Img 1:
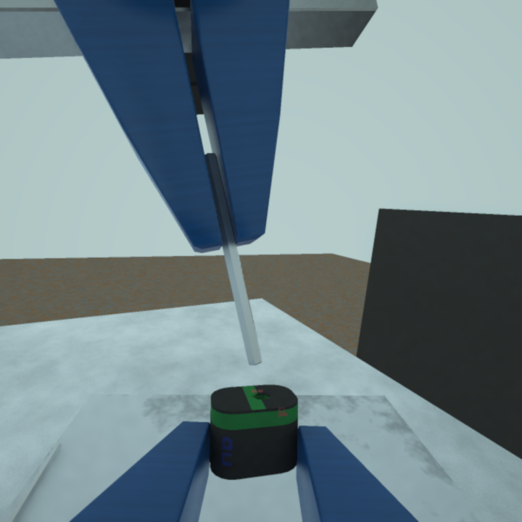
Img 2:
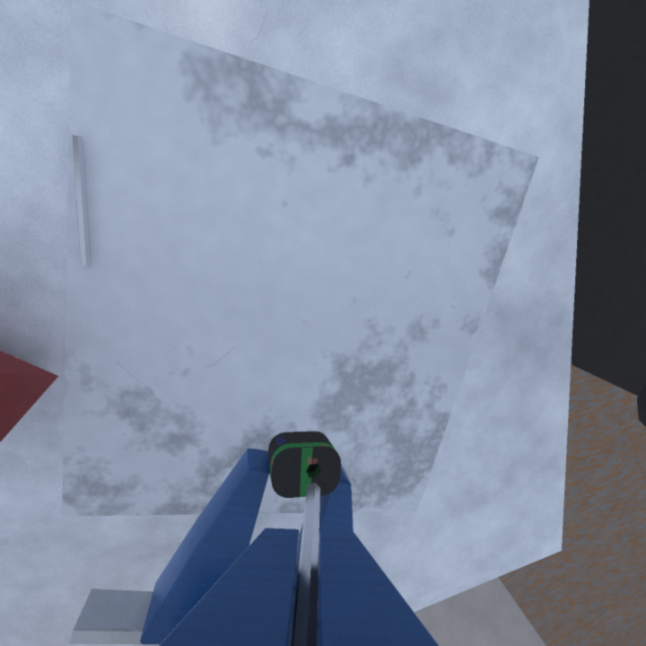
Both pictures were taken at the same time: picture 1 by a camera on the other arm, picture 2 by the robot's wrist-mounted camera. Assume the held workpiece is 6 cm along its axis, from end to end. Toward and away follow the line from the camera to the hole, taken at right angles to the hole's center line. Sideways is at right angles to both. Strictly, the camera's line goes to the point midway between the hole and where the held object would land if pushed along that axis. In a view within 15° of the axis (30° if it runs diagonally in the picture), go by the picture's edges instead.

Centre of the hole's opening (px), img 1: [261, 395]
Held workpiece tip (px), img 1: [255, 362]
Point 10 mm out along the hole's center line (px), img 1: [261, 359]
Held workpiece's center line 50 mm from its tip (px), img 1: [216, 188]
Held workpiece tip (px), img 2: [313, 488]
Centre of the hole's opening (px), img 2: [313, 471]
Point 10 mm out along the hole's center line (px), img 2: [320, 485]
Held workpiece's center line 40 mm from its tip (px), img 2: [306, 592]
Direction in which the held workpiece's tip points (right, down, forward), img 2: [0.01, -0.04, 1.00]
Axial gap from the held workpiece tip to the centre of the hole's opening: 9.4 mm
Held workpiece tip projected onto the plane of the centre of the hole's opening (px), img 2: [307, 475]
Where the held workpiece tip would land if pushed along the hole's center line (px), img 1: [255, 397]
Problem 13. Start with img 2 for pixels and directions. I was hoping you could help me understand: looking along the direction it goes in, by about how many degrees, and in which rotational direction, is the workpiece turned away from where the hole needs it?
16° counterclockwise
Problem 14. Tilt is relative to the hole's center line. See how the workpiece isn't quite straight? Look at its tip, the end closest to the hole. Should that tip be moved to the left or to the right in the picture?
Left
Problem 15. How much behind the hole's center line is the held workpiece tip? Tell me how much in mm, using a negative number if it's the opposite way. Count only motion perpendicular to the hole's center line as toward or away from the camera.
0.2
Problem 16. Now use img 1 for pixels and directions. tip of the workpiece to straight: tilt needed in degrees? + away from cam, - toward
-4°
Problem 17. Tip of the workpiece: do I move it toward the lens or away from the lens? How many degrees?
Toward the lens, 4°
